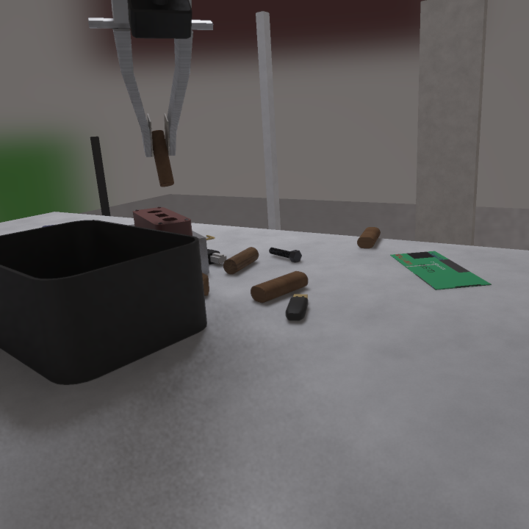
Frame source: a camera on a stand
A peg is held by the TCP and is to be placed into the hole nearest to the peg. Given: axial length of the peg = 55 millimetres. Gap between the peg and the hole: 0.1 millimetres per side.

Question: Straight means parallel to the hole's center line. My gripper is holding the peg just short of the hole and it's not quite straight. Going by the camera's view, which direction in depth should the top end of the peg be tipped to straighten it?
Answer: Toward the camera

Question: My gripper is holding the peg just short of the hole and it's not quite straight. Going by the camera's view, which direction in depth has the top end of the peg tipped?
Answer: Away from the camera

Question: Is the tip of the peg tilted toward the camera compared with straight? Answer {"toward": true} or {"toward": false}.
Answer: {"toward": true}

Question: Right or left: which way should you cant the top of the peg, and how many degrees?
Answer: Right, 5 degrees

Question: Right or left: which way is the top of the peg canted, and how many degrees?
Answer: Left, 5 degrees

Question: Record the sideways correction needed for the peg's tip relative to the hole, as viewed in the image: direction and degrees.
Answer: Left, 5°
